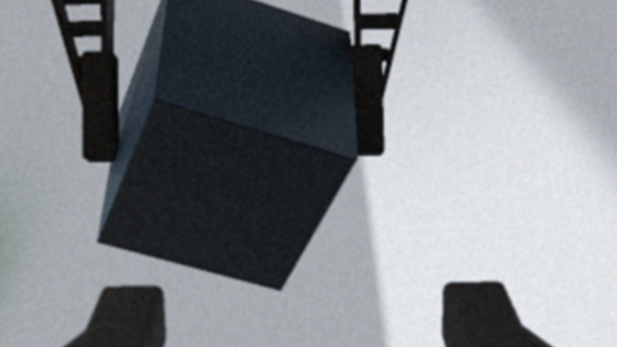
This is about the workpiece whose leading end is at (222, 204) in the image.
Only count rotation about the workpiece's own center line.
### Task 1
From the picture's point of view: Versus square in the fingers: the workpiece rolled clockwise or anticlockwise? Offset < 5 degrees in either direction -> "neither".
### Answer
Clockwise
